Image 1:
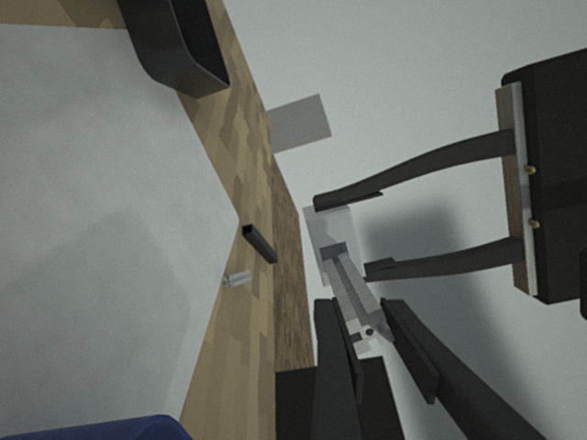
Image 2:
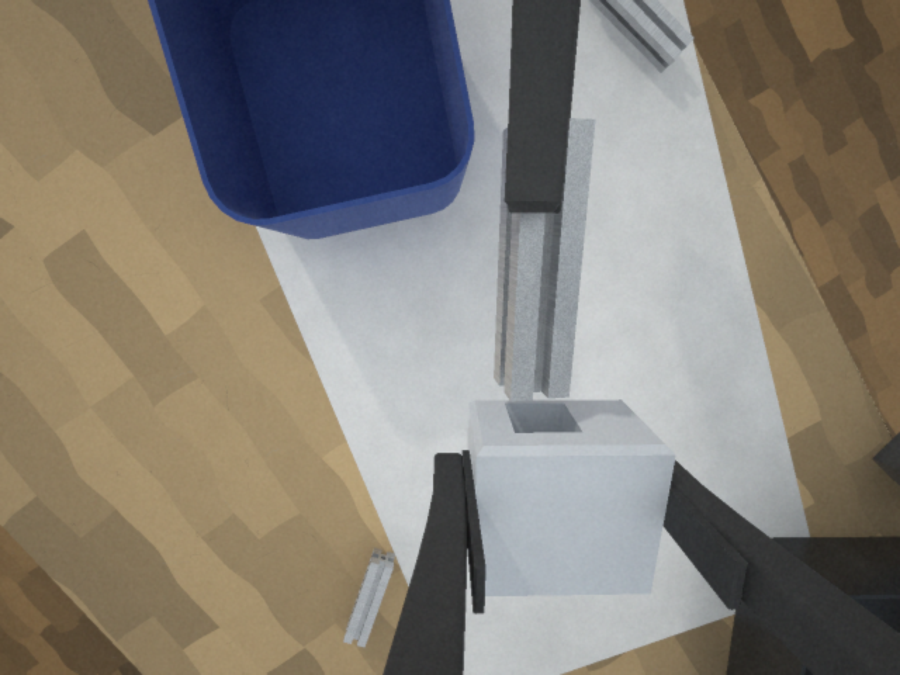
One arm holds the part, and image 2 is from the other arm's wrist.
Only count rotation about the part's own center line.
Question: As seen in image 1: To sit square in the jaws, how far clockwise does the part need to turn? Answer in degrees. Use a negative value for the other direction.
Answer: 25

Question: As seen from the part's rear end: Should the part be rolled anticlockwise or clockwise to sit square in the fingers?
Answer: Clockwise

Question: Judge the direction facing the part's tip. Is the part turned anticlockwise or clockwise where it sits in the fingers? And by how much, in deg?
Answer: Clockwise, 25°

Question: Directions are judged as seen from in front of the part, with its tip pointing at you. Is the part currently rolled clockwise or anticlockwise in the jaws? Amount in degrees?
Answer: Clockwise, 25°
